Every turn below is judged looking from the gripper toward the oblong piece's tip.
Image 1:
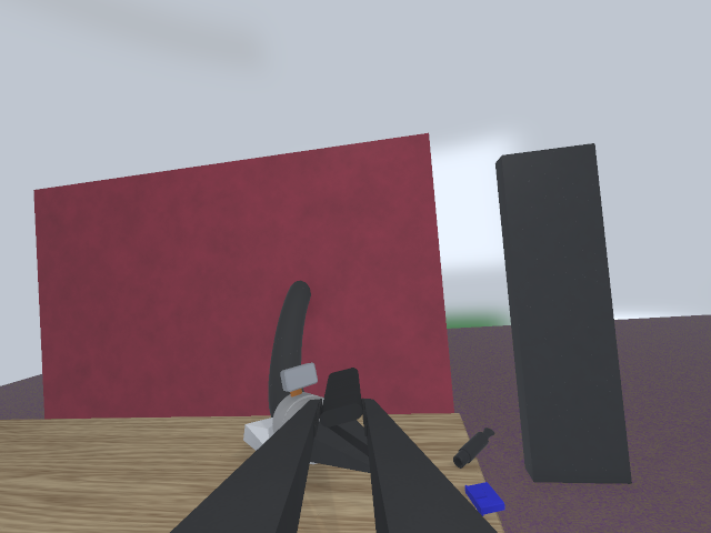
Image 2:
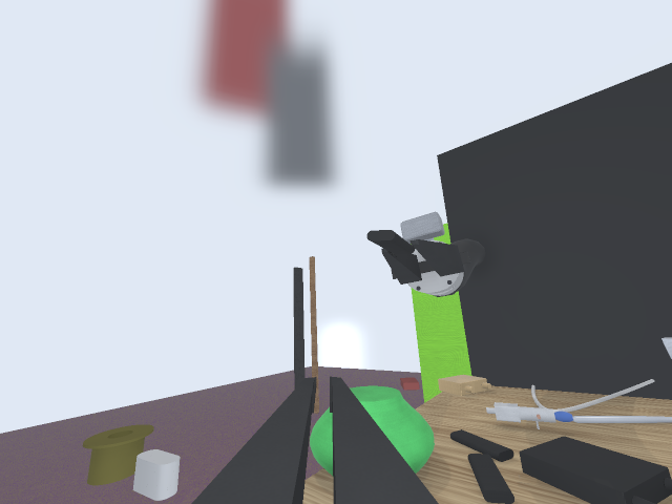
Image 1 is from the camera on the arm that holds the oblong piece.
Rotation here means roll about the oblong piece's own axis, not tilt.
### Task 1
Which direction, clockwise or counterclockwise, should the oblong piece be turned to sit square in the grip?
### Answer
clockwise
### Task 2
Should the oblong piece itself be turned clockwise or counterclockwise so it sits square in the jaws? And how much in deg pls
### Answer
clockwise, 14 degrees
